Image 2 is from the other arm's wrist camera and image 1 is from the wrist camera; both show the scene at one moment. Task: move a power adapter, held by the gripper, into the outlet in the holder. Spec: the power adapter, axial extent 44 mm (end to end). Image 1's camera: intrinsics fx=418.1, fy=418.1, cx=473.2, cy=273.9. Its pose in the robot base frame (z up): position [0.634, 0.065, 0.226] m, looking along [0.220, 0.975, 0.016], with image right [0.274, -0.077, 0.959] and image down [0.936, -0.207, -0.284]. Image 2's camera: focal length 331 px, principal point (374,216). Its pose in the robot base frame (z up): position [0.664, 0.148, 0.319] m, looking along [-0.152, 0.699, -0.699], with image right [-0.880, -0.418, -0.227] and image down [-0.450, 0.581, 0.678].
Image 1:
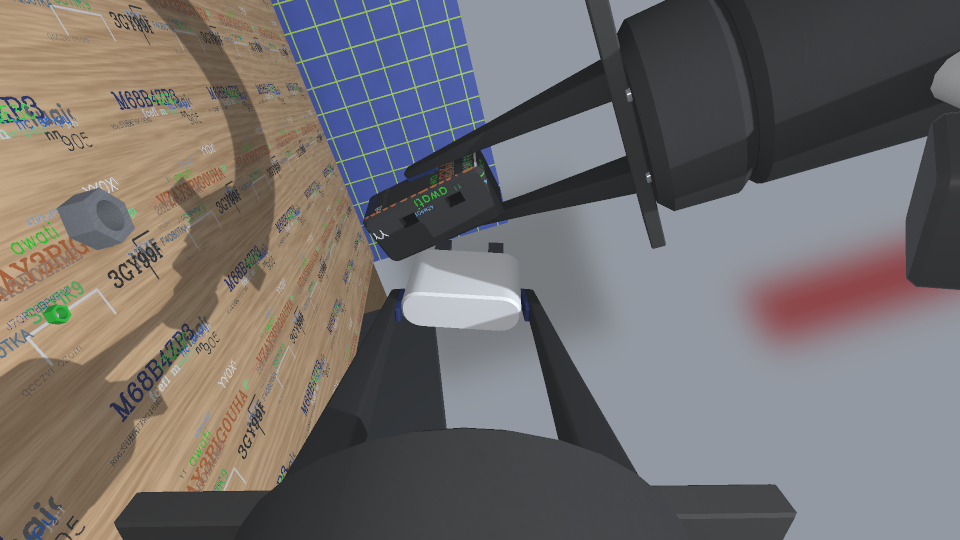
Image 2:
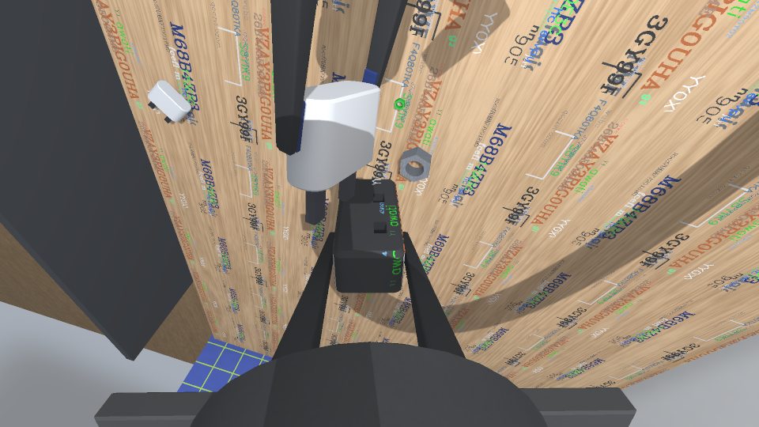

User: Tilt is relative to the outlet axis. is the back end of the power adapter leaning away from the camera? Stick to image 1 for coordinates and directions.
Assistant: no
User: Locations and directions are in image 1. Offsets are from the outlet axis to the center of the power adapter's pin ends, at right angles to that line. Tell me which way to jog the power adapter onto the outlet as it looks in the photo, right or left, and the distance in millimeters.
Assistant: Left, 16.3 millimeters
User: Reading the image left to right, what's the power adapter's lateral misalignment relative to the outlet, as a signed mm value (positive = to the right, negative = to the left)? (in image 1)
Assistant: +16.3 mm
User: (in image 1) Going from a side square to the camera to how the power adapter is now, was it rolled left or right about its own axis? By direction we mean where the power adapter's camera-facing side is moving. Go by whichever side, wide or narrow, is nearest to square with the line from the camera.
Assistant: left
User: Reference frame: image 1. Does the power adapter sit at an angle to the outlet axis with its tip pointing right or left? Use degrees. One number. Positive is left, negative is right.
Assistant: -6
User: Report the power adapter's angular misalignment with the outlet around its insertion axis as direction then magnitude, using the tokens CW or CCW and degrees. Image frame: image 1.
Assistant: CW 27
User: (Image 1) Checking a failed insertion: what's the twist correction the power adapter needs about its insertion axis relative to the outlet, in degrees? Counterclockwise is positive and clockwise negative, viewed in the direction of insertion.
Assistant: 27°
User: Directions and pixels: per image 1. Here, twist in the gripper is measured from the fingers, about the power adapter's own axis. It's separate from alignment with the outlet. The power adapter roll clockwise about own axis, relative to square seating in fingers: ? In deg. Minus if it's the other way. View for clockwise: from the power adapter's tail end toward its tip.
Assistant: 0
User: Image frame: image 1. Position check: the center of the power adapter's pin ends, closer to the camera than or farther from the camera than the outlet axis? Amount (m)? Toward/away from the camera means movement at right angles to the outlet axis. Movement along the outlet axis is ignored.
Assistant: farther, 0.0125 m
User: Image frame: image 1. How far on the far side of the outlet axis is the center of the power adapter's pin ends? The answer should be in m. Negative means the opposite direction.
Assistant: +0.0125
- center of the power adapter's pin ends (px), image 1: (470,244)
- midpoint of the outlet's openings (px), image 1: (431,210)
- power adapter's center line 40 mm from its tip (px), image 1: (461,305)
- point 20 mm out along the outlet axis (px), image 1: (429,237)
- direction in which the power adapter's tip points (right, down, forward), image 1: [0.07, -0.60, 0.80]
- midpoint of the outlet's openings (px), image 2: (379,211)
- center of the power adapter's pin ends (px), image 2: (331,208)
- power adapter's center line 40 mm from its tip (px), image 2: (337,101)
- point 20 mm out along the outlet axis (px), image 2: (380,168)
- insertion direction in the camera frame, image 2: [-0.01, 0.82, 0.57]
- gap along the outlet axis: 0.0071 m
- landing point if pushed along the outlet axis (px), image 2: (332,223)
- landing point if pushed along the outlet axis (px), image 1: (469,235)
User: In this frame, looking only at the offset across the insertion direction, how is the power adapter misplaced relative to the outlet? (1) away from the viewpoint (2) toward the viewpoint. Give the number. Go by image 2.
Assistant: 2
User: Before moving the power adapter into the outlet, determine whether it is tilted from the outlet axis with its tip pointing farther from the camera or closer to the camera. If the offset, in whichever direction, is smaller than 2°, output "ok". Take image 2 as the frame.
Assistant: closer
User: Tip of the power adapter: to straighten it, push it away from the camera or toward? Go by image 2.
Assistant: Away
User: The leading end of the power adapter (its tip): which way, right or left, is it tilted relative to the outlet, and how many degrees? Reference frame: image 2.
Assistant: Left, 6°
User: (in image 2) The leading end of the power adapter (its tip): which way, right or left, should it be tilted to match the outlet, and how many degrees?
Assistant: Right, 6°
